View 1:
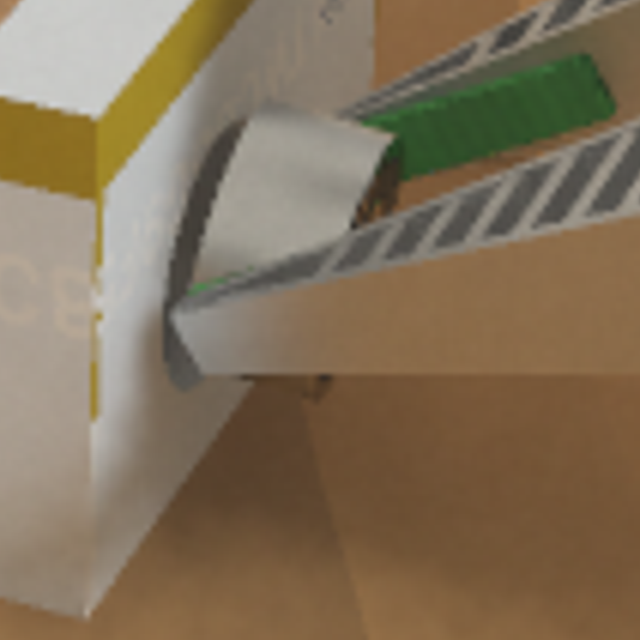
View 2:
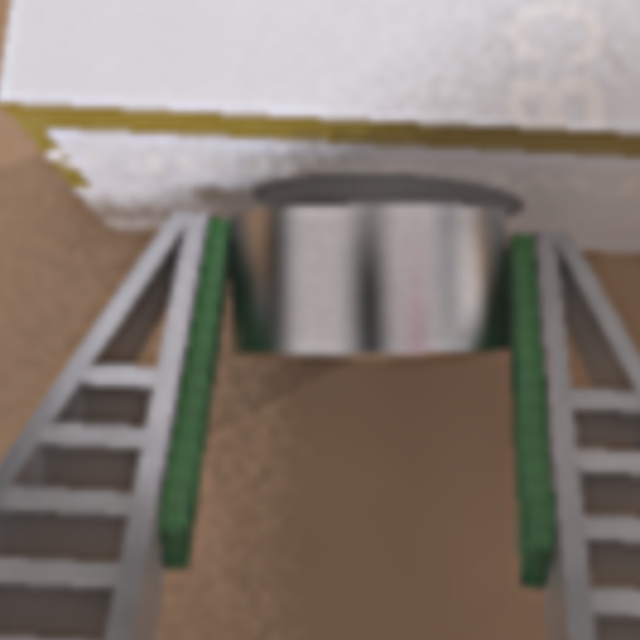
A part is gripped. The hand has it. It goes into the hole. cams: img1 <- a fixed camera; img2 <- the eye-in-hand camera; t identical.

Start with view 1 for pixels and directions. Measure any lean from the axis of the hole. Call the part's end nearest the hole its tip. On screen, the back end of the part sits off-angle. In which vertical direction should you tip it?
Up

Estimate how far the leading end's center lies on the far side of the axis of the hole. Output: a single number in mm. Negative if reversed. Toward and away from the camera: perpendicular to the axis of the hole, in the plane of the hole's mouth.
-4

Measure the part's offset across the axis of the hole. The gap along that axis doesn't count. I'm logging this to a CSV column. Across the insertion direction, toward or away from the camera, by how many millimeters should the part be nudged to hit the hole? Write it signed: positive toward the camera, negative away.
-4

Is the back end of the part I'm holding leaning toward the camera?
No.

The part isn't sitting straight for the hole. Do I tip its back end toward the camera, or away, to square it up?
Toward

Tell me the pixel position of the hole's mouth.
(214, 255)

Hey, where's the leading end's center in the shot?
(229, 230)

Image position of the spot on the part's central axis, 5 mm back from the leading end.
(285, 247)

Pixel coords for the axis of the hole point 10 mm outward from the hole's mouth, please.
(325, 280)

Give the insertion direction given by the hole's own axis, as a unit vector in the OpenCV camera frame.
[-0.86, -0.21, 0.47]

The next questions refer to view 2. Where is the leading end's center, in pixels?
(368, 213)

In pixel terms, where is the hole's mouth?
(388, 201)

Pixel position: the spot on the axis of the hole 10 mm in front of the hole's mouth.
(383, 316)

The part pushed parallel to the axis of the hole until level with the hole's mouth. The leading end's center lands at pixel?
(369, 191)

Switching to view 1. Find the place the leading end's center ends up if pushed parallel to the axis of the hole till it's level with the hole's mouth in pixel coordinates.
(208, 225)
